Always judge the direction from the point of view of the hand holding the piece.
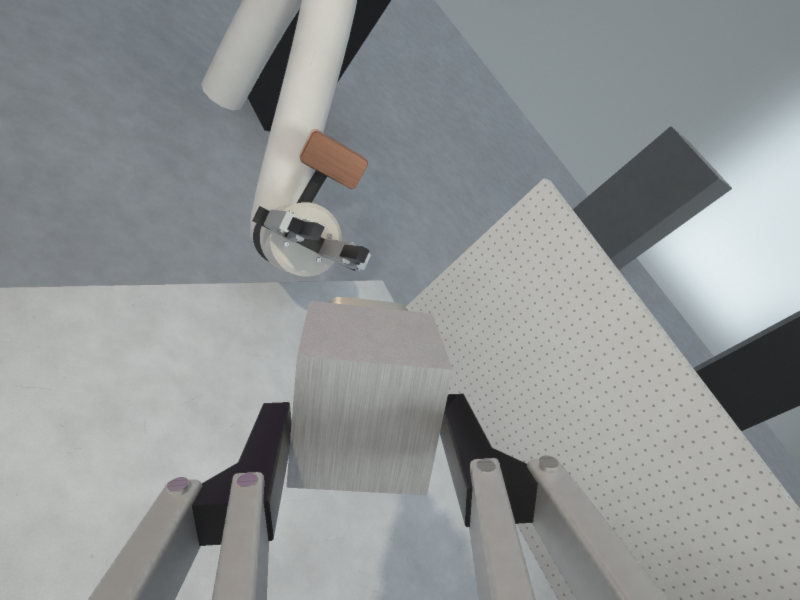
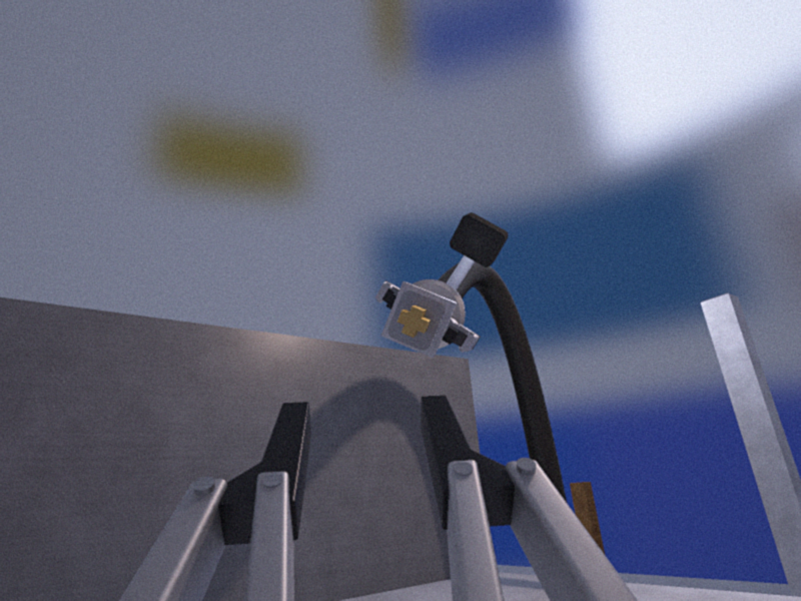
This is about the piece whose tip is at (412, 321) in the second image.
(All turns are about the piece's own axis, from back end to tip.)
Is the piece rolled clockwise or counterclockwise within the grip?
clockwise
